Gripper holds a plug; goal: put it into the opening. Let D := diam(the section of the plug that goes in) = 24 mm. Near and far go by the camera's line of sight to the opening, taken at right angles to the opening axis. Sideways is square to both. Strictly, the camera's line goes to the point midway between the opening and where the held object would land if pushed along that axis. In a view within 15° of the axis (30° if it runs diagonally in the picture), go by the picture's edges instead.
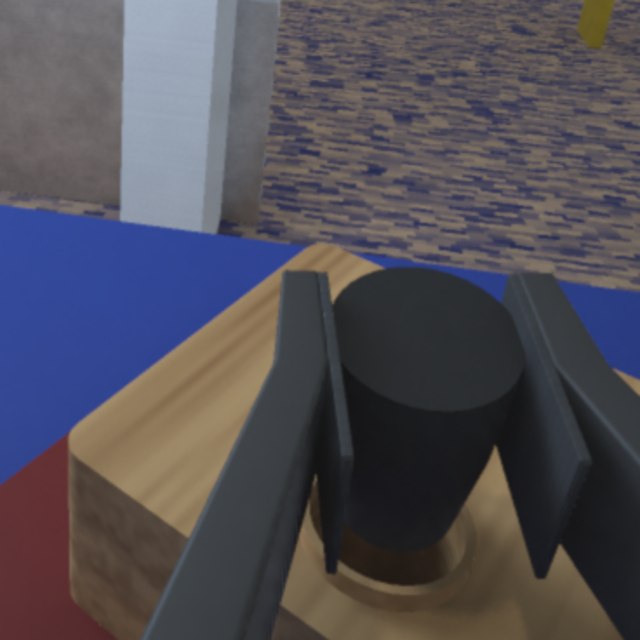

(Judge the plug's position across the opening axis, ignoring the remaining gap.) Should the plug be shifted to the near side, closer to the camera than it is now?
Yes
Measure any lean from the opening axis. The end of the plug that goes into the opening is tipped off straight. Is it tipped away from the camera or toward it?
away
